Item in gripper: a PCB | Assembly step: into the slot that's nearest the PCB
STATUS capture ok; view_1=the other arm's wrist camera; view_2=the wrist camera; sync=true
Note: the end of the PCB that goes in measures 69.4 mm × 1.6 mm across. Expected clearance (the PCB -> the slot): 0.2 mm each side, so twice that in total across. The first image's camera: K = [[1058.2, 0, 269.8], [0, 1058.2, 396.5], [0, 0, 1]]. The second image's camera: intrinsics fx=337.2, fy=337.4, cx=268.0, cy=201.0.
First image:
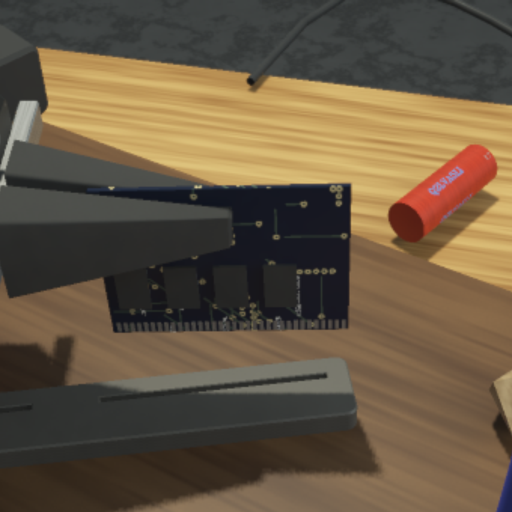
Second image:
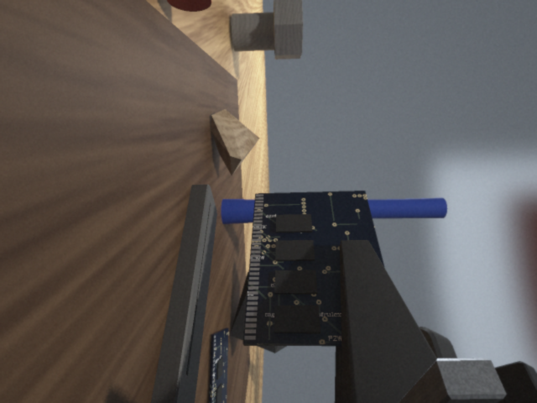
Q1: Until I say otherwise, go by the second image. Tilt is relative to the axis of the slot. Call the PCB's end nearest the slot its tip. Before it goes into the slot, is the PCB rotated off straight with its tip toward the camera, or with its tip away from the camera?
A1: It's rotated with its tip away from the camera.
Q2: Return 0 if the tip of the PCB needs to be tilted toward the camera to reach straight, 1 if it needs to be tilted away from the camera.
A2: 0
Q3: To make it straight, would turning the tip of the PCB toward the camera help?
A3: Yes
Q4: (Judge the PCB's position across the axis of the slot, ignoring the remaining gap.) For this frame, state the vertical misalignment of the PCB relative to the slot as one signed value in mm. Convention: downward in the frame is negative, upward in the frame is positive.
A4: +8 mm
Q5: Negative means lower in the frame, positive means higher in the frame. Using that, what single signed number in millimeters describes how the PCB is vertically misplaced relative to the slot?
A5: +8 mm
